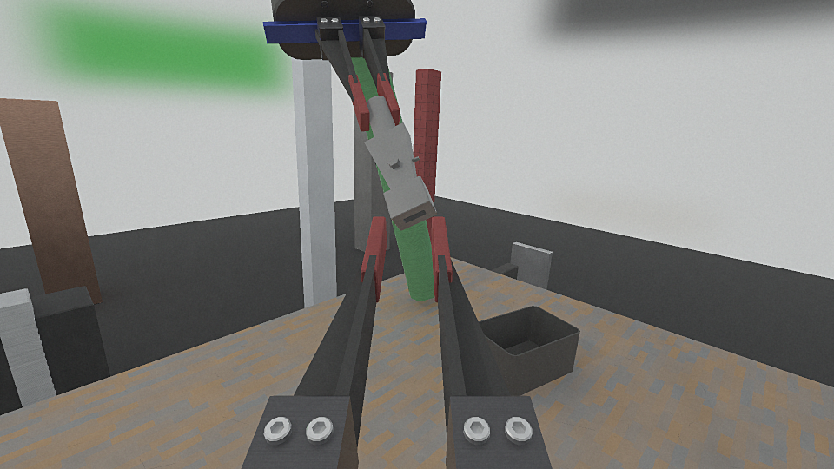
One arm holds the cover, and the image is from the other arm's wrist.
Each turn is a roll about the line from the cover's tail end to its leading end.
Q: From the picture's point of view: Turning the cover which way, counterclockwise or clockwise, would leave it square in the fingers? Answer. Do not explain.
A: clockwise
